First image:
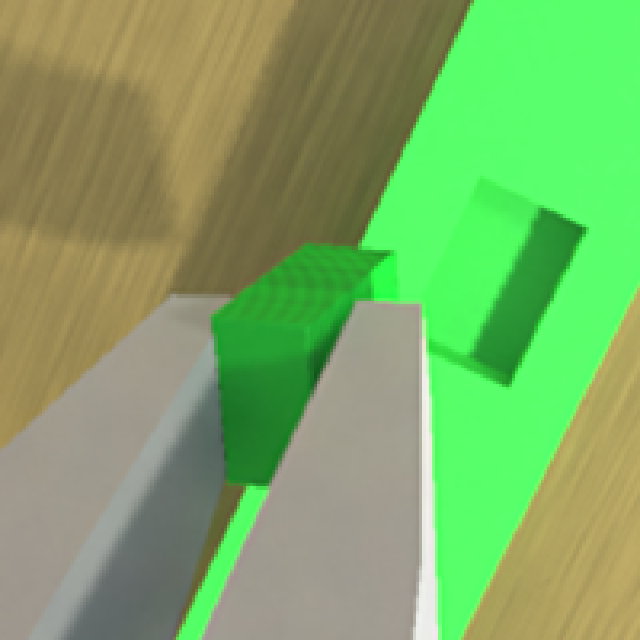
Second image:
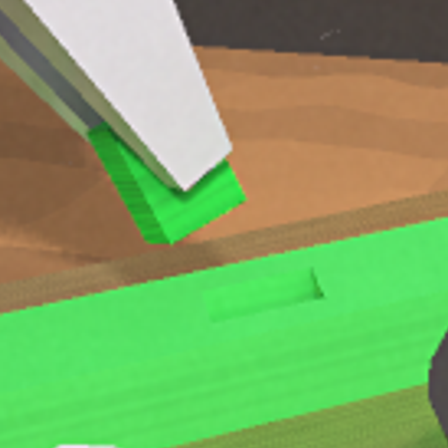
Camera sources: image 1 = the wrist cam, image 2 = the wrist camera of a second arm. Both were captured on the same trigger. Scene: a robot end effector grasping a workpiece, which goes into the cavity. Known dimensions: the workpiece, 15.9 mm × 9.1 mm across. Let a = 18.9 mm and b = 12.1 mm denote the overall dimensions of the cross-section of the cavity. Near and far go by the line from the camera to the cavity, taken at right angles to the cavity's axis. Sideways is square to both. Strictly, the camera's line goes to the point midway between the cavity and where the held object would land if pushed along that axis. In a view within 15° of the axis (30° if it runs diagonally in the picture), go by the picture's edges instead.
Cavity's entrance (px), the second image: (262, 294)
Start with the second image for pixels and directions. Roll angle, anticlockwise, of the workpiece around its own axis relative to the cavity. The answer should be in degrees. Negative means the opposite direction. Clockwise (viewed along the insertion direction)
26
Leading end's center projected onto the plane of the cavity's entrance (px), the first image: (369, 299)
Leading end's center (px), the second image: (197, 222)
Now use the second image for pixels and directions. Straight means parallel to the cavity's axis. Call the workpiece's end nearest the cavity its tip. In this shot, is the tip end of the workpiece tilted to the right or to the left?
It's tilted to the right.
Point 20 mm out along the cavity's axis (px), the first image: (483, 333)
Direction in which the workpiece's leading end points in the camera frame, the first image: [0.23, -0.36, 0.90]
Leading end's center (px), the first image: (357, 324)
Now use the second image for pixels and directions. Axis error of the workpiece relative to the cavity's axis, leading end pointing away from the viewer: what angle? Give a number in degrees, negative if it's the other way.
-11
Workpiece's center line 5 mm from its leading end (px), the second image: (183, 195)
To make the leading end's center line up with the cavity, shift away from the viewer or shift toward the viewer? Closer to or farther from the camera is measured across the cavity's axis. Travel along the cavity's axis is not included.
Toward
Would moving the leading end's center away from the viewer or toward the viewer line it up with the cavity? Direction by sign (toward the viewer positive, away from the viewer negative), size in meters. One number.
0.0103
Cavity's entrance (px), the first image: (494, 284)
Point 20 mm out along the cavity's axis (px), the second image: (236, 185)
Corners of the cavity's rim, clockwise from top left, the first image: (480, 175), (589, 227), (509, 389), (401, 340)
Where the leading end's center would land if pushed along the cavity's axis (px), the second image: (211, 276)
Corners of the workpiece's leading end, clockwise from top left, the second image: (147, 244), (222, 200), (247, 200), (171, 245)
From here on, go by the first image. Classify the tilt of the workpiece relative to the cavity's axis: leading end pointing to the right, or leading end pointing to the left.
Right
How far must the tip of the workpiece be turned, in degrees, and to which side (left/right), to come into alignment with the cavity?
16 degrees, left
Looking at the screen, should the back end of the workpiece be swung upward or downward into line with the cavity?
upward
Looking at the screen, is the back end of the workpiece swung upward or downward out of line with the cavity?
downward
